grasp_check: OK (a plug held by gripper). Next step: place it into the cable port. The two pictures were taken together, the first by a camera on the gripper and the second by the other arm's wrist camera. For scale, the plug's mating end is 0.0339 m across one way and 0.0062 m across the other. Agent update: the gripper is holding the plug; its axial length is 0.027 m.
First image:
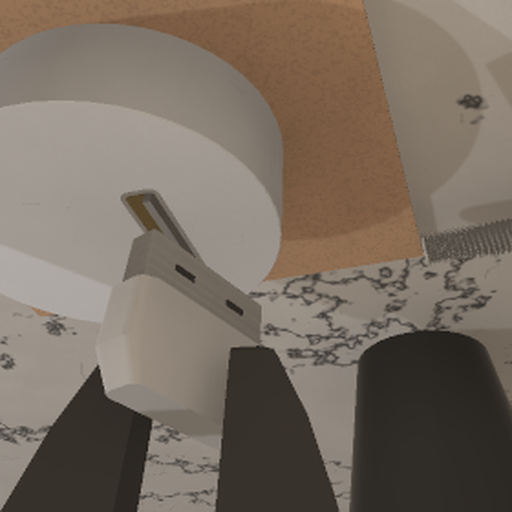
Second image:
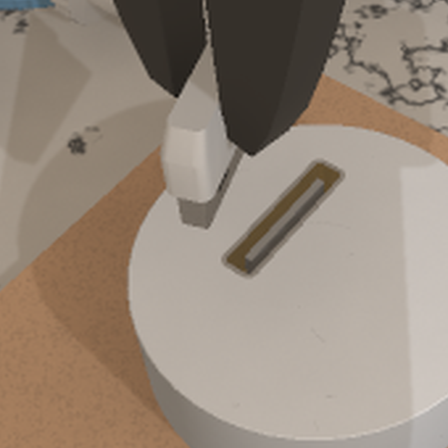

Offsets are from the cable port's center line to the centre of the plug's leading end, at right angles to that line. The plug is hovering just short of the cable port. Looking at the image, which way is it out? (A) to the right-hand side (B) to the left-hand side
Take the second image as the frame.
B
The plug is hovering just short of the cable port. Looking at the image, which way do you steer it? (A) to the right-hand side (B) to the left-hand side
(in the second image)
A
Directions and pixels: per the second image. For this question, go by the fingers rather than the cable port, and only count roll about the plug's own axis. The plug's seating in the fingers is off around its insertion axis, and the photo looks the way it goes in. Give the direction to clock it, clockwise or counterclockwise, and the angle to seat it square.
clockwise, 28°
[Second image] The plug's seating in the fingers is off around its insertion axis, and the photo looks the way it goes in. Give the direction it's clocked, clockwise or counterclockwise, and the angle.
counterclockwise, 28°
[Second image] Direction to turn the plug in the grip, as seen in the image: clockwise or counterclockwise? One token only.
clockwise
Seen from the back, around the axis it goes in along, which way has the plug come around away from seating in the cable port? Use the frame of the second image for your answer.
Counterclockwise
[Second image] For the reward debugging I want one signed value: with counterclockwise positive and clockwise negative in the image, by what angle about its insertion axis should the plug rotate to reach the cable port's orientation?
-19°
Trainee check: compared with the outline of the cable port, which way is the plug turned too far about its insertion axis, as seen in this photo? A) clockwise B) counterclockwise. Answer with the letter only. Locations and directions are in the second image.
B
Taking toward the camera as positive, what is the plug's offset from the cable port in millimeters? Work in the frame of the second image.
-4.1 mm
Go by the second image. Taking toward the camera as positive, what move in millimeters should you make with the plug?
4.1 mm
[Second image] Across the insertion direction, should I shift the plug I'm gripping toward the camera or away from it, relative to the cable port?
I should shift it toward the camera.
